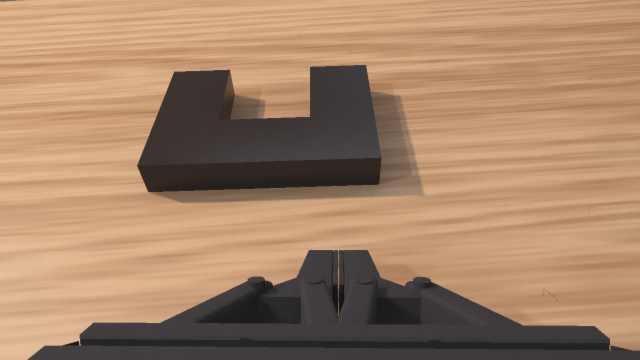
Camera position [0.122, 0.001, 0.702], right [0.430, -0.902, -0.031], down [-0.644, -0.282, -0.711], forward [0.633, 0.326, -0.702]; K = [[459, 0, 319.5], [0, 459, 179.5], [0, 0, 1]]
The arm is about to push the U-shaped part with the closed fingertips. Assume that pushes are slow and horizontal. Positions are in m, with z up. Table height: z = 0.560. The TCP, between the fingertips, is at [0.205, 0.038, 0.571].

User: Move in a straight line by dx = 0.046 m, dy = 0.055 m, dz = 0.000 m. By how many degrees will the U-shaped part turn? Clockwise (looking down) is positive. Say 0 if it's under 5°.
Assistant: 0

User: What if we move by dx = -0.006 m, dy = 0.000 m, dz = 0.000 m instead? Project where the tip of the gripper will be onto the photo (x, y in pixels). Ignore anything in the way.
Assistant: [330, 278]

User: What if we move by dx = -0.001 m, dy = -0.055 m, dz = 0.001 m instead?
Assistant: [505, 326]

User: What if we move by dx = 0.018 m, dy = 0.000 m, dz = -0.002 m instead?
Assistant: [357, 229]
